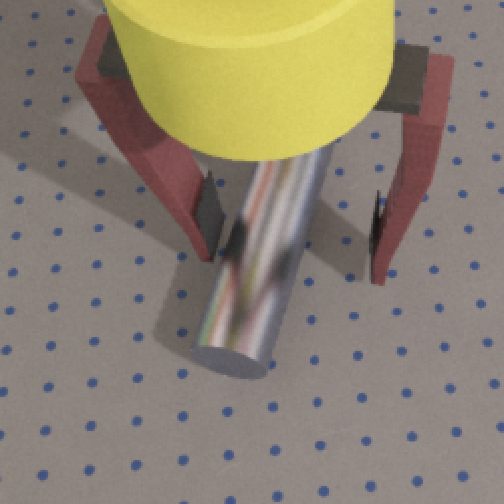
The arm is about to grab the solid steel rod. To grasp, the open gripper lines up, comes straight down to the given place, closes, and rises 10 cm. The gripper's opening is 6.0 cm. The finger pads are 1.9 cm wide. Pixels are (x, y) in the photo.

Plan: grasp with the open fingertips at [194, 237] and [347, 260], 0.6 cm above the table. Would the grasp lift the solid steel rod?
Yes.
